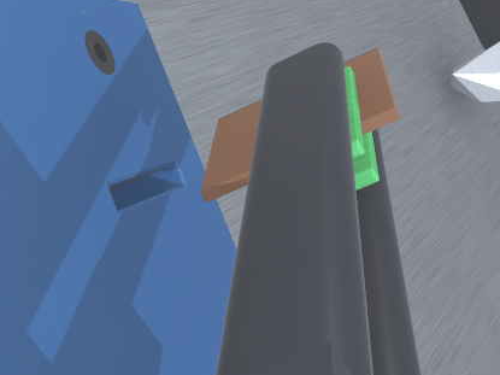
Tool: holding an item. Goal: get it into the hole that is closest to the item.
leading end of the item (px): (212, 157)
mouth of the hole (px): (151, 183)
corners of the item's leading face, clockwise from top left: (217, 119), (223, 128), (206, 203), (199, 192)
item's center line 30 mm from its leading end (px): (377, 84)
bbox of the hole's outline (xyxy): [108, 162, 185, 210]
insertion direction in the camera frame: [-0.89, 0.42, 0.16]
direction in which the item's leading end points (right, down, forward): [-0.90, 0.42, 0.13]
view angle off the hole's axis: 64°
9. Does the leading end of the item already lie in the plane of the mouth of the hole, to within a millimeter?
no
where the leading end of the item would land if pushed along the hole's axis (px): (155, 182)
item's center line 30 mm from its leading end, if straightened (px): (376, 83)
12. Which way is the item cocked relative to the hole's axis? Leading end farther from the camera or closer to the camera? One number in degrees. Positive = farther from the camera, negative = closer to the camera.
-2
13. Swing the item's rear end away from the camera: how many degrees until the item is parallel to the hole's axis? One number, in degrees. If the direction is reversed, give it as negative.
-2
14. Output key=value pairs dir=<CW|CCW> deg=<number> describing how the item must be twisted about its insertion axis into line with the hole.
dir=CW deg=26
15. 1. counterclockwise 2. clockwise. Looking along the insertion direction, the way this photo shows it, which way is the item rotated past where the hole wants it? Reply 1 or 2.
1
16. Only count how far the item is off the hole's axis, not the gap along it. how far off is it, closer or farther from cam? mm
farther, 1.6 mm
